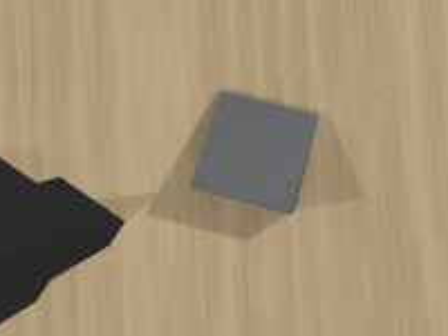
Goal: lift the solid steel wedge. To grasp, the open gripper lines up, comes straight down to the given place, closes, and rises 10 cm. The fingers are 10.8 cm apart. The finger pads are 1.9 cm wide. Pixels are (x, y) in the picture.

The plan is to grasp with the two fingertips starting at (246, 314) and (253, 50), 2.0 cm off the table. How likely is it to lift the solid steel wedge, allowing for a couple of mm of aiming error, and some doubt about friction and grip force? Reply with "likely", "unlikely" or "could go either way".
unlikely
